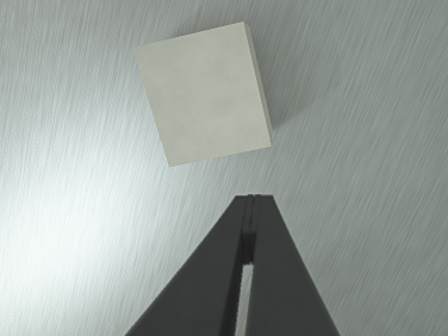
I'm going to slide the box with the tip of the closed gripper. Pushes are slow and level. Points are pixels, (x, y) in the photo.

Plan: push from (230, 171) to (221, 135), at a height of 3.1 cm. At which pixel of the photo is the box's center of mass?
(210, 94)

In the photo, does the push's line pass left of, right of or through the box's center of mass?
Through it

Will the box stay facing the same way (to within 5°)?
Yes
